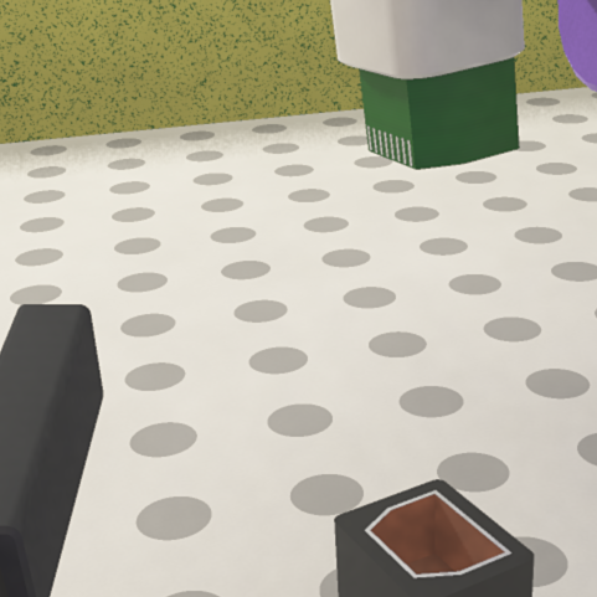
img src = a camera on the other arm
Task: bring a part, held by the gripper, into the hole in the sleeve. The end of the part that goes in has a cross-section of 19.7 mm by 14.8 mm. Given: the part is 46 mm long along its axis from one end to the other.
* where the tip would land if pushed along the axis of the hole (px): (437, 519)

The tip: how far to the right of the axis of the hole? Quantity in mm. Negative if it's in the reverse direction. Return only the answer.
1.0
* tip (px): (436, 149)
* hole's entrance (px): (431, 536)
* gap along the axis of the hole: 63.9 mm

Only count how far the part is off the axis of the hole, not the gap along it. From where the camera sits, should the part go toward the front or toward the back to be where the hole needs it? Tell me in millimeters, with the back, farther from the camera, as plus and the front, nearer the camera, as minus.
-4.8 mm

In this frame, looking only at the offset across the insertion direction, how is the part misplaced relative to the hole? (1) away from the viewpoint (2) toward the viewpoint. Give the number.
1
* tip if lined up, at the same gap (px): (429, 159)

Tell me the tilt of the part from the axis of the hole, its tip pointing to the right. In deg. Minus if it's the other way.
5.0

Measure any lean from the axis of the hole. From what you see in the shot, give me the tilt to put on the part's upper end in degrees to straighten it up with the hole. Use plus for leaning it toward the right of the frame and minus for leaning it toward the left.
5.0°

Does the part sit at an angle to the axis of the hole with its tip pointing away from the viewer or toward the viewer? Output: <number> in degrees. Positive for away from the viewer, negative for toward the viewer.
-1.1
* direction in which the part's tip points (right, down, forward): [0.13, 0.89, 0.43]

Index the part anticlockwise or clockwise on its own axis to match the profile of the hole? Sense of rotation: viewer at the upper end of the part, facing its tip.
anticlockwise
